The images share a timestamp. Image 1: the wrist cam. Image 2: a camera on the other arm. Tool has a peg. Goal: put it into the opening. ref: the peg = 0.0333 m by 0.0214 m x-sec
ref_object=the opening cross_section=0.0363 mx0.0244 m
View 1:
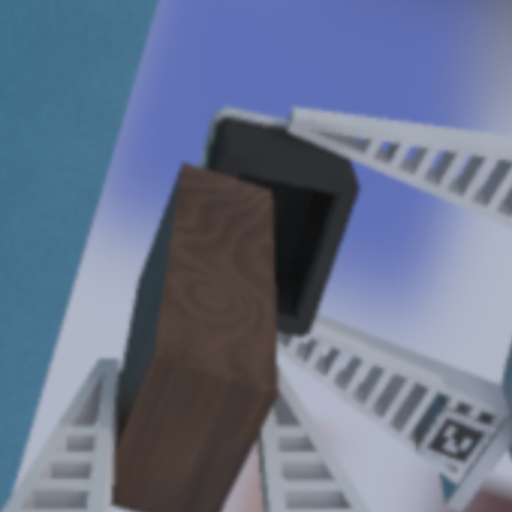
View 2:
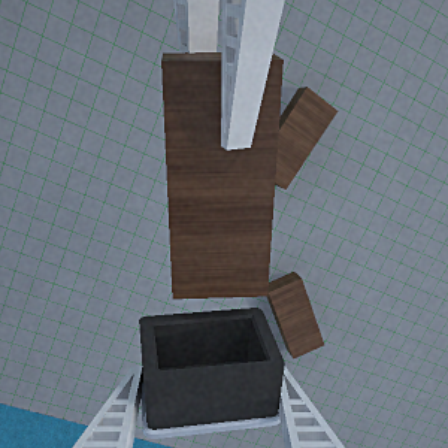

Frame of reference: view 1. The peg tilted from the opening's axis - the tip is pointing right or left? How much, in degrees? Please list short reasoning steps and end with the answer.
Tip at [202, 237]
50 mm back along its center line: [191, 362]
If it were straight, that would be at [206, 363]
The difference has a component of 14.6 px left
At about 5.24 px/mm, that's 14.6 / 5.24 = 2.8 mm
Its rear end leans asin(2.8 / 50) = 3° that way, so its tip points right
Answer: 3° right
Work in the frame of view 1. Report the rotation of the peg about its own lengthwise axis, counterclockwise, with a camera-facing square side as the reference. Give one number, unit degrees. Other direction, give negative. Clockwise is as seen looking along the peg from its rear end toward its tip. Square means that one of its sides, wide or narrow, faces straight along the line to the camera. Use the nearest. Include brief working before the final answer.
Across its tip, its midline runs from [159, 222] to [245, 251]
Square to the camera, that would run from [157, 232] to [248, 241]
So it's rolled about 15° clockwise
Answer: -15
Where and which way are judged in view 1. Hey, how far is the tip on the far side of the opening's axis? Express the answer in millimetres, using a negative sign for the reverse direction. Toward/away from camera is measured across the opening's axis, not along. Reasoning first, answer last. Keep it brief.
View 1: tip at [202, 237], opening at [267, 249]
View 2: tip at [218, 282], opening at [208, 340]
Let g be the gap along the axis, d the offset away from view 1's camera, and s the offset to the right in view 1
s ≈ -15.2 mm
In view 1 it looks -5.0 mm out along the axis: 0.5 g + 0.87 d + 0.05 s = -5.0
In view 2 it looks 21.1 mm out along the axis: 0.78 g - 0.3 d - 0.55 s = 21.1
Solving: g = 11.8 mm, d = -11.7 mm
Answer: -11.7
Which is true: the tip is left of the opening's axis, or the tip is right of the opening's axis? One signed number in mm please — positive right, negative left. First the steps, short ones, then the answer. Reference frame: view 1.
Tip at [202, 237], opening at [267, 249]
Gap along the axis ≈ 11.9 mm
Pushed straight in, it lands at [202, 213]
Its miss has a component of 61.9 px left
Scale that way ≈ 4.07 px/mm
Offset = 61.9 / 4.07 = 15.2 mm
Answer: -15.2
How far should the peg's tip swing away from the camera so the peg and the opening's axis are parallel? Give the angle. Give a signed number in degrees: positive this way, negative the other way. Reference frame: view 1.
0
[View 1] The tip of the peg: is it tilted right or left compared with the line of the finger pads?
right
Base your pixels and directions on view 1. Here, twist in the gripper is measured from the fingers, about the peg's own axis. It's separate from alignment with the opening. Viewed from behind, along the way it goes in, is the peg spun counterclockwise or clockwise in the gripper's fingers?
clockwise
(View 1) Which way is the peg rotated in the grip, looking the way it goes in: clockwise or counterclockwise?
clockwise
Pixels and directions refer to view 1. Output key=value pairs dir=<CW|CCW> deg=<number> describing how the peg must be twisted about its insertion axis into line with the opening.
dir=CCW deg=6
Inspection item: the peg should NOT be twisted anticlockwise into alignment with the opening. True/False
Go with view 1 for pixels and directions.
False
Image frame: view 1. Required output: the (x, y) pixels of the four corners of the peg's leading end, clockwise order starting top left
[182, 161], [271, 191], [221, 307], [138, 280]
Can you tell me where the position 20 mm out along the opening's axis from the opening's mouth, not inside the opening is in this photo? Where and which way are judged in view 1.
[273, 292]
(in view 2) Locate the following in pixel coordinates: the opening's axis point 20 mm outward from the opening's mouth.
[209, 292]
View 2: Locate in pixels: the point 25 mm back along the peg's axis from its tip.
[218, 219]
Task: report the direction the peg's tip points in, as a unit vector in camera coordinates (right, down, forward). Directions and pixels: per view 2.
[0.00, 0.85, 0.52]
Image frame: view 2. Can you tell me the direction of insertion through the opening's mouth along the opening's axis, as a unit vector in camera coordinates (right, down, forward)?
[-0.02, 0.83, 0.56]
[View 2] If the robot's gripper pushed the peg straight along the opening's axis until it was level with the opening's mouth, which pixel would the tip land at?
[217, 309]
